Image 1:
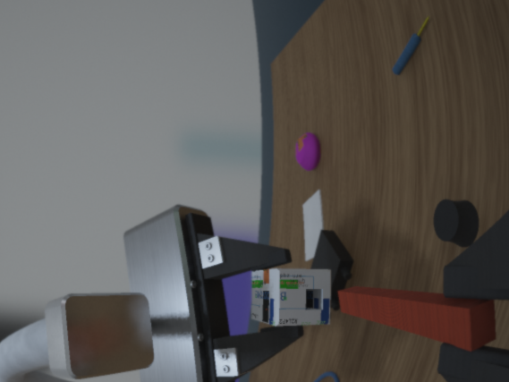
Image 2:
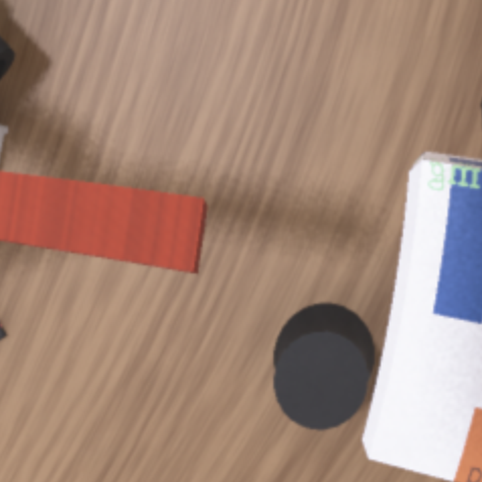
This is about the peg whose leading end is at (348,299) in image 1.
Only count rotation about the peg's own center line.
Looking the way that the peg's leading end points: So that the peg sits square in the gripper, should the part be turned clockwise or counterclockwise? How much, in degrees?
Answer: clockwise, 13°
